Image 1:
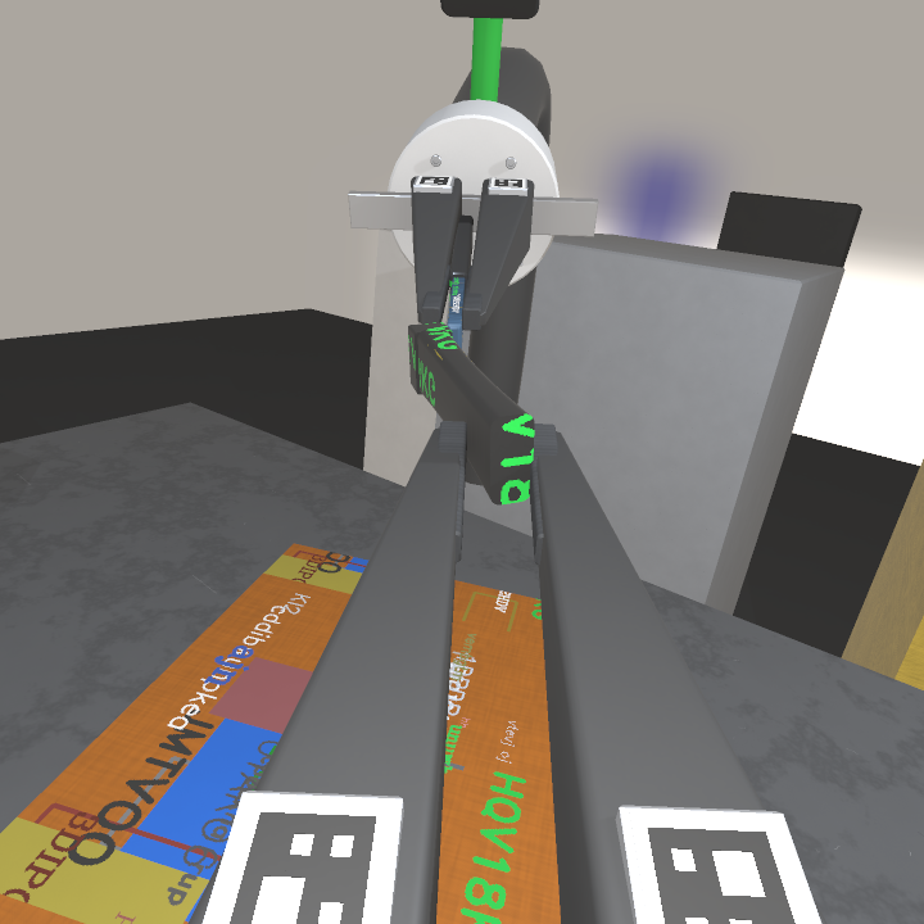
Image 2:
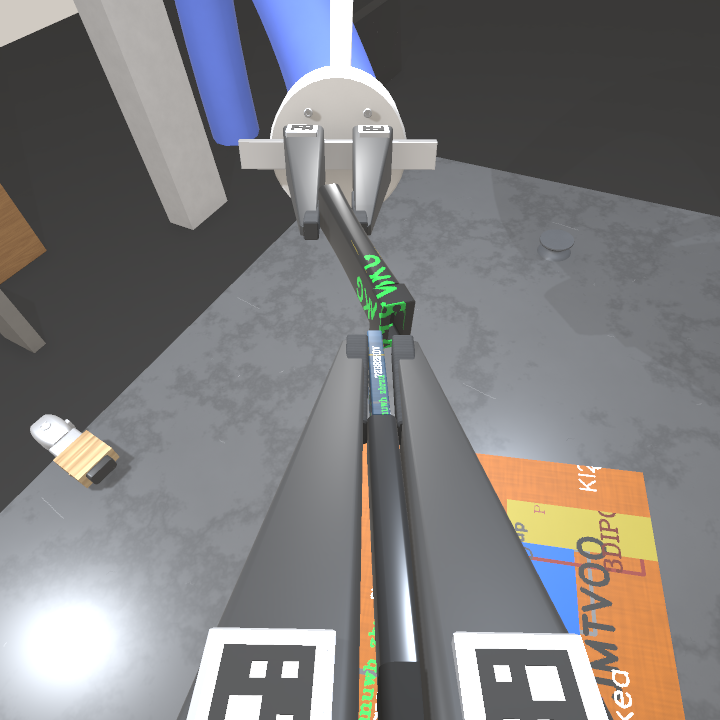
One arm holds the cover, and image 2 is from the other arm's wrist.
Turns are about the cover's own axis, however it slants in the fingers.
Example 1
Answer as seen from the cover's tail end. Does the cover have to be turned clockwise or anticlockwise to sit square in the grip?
clockwise

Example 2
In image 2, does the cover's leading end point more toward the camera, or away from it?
toward

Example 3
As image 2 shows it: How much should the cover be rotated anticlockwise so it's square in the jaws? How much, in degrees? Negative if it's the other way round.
2

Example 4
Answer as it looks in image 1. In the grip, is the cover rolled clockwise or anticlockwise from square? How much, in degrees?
anticlockwise, 2°
